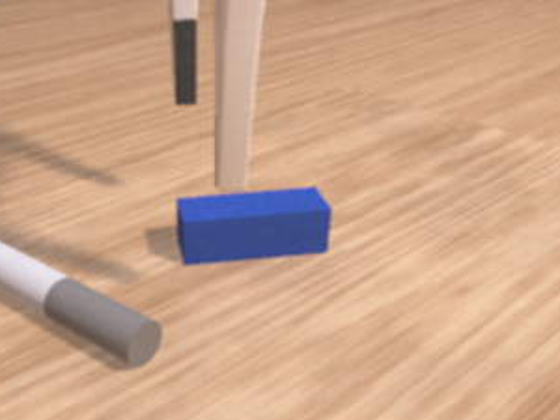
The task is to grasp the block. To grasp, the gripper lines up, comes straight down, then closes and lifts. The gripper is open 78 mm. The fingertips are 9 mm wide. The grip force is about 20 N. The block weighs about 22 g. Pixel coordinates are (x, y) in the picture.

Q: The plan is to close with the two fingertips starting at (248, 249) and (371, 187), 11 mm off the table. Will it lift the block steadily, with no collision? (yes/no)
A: no
